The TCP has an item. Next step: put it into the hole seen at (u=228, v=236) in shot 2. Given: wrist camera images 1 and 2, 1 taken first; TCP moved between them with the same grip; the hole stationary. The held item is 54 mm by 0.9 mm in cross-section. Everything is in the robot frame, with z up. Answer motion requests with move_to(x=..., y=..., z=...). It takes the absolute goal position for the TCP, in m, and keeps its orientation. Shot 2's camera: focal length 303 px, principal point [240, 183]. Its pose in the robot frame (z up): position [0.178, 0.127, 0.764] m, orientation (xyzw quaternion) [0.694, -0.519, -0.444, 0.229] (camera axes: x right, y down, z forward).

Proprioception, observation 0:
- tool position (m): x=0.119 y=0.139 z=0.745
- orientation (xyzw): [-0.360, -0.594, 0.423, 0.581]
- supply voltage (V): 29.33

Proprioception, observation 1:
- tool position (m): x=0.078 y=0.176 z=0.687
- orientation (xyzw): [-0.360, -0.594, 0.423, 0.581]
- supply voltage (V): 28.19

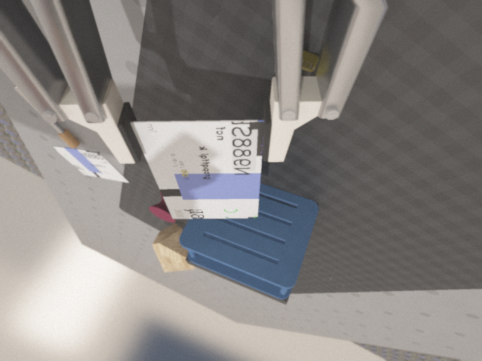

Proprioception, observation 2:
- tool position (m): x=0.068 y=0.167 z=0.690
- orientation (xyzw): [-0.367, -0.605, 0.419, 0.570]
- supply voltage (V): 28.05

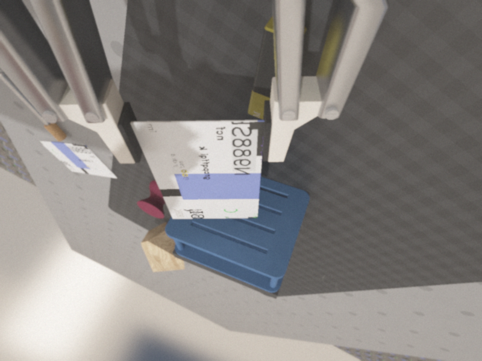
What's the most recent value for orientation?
[-0.367, -0.605, 0.419, 0.570]
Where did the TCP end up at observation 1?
x=0.078 y=0.176 z=0.687
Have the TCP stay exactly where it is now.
move_to(x=0.068, y=0.167, z=0.690)
